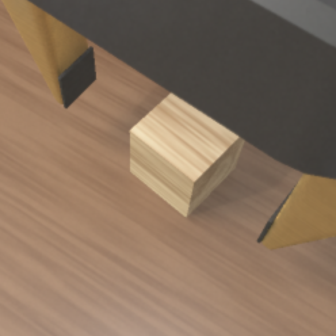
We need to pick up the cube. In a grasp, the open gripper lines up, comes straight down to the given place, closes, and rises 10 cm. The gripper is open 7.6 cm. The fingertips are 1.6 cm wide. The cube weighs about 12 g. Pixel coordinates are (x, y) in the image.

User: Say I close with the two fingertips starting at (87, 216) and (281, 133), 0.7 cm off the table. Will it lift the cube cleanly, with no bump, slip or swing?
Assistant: Yes
